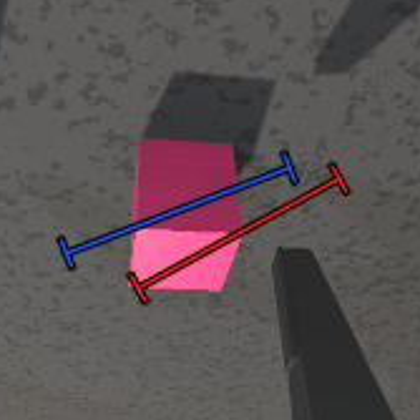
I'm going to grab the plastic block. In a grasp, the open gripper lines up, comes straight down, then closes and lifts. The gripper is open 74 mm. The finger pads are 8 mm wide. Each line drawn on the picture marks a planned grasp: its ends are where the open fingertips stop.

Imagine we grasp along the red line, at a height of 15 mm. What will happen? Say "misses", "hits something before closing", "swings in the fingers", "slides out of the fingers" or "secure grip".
slides out of the fingers
